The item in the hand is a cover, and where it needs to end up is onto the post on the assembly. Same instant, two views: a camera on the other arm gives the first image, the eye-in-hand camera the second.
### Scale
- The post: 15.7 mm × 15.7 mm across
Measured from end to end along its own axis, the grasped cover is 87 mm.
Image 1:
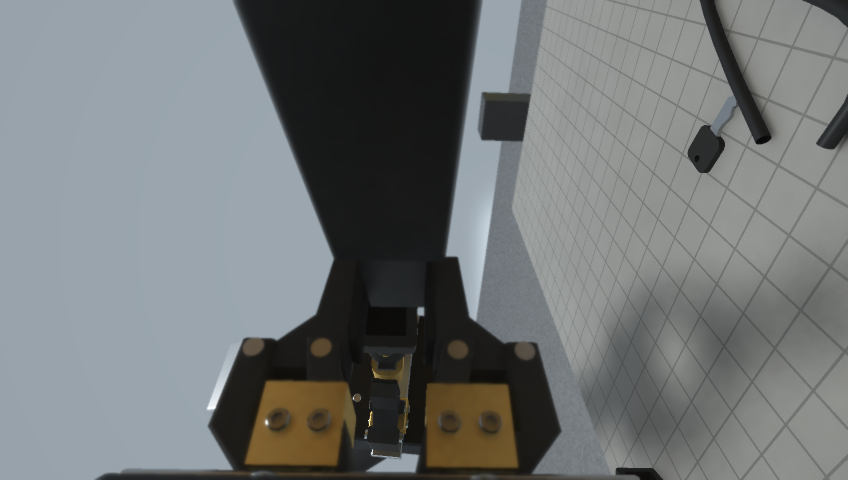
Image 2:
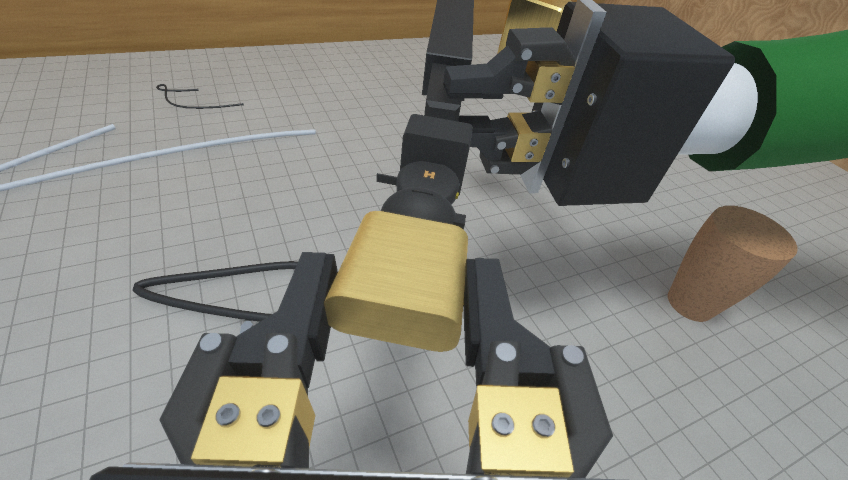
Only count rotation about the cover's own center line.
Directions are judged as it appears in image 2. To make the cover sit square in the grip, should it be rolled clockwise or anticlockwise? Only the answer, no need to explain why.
anticlockwise
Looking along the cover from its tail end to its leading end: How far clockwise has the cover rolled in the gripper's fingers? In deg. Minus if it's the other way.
+4.9
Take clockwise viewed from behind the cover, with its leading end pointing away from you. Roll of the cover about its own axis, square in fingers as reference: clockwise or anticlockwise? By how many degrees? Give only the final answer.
4.9° clockwise
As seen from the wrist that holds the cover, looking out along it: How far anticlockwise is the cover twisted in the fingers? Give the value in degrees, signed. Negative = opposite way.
-4.9
